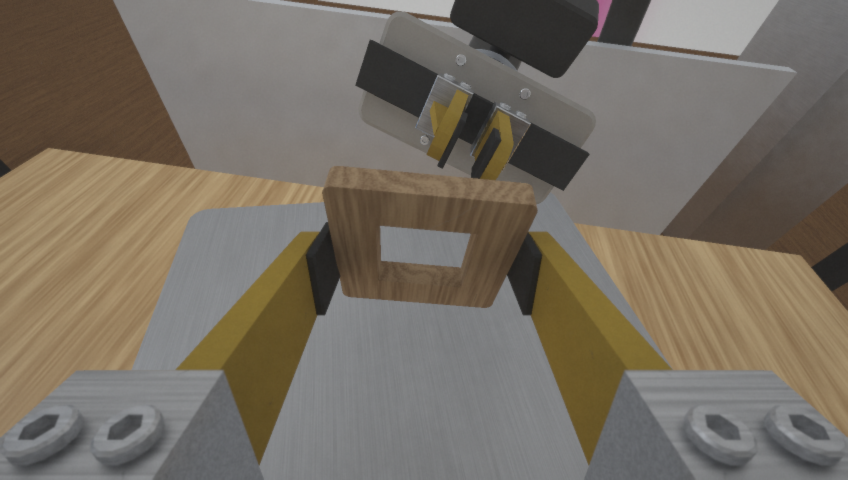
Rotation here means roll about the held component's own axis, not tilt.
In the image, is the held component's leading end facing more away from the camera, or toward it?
away

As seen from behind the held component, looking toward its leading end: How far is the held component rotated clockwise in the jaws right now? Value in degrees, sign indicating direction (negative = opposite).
+4.6
